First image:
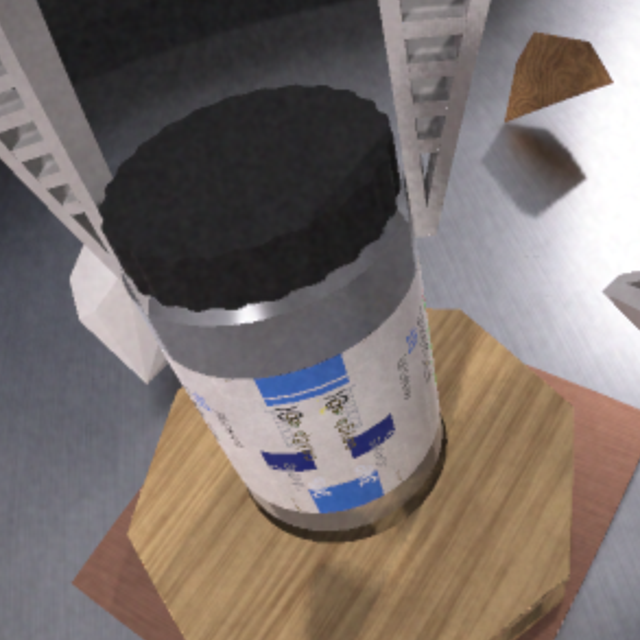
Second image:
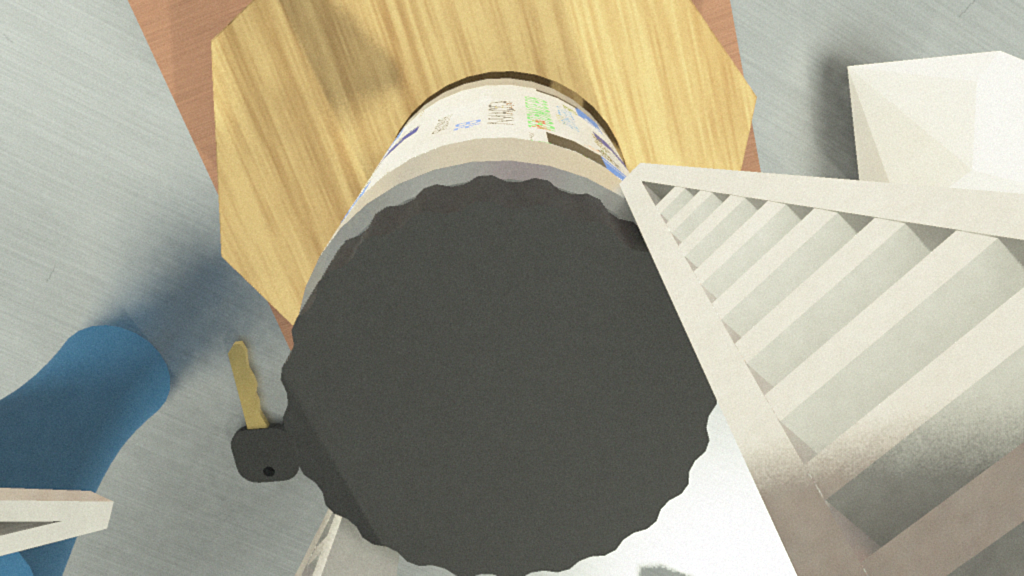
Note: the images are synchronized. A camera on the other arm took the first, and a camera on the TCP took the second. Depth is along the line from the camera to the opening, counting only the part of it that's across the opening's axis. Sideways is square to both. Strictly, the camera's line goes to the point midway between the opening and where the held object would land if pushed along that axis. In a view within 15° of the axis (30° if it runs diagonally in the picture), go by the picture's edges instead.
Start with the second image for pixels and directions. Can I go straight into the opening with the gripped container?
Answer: Yes. It's lined up and straight, so guide it straight in.
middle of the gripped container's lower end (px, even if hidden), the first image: [339, 440]
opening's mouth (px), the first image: [342, 447]
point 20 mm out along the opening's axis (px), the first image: [328, 408]
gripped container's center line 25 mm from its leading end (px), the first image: [320, 388]
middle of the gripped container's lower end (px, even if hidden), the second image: [502, 201]
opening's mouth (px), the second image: [505, 197]
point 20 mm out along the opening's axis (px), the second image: [505, 221]
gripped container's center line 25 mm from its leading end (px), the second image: [502, 234]
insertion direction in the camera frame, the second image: [0.00, -0.39, 0.92]
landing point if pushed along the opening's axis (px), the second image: [503, 196]
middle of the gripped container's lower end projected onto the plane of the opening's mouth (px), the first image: [343, 449]
